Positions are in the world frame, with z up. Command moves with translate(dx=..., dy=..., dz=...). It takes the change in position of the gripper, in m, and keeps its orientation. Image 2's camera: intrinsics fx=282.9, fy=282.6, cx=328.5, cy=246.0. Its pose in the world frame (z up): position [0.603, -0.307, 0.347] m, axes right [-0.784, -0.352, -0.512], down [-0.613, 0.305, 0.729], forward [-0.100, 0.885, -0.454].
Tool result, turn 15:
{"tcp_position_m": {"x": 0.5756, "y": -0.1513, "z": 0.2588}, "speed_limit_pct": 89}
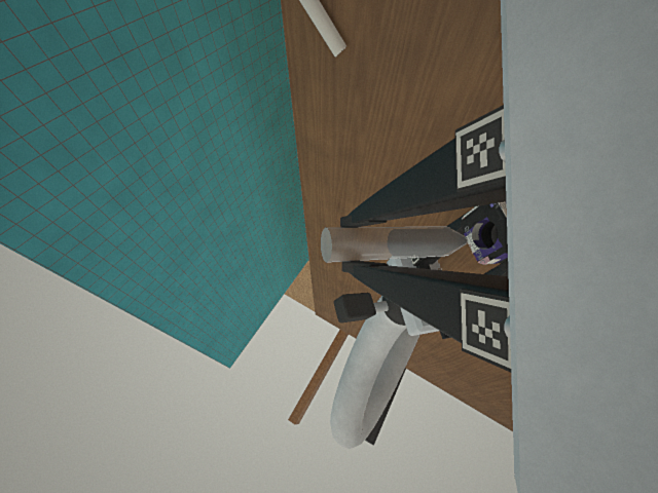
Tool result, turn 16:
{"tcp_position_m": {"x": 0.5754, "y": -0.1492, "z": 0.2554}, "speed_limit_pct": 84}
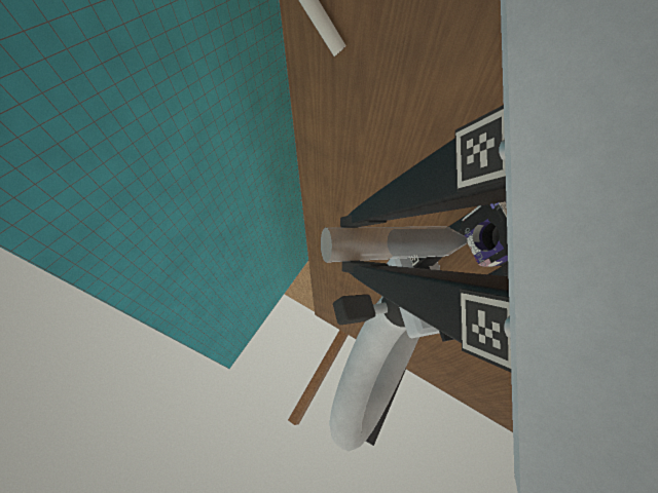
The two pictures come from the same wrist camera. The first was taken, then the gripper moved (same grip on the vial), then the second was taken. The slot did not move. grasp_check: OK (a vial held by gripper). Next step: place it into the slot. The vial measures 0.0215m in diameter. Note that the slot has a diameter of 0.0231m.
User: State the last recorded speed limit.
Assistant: 84%
